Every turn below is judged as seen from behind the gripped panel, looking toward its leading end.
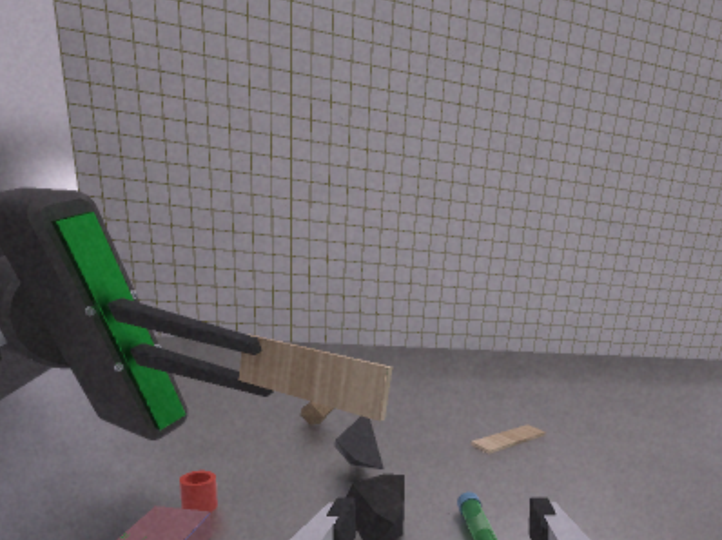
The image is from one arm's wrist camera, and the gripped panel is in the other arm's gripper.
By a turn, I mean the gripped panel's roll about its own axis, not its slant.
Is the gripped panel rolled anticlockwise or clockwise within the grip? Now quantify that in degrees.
28° anticlockwise
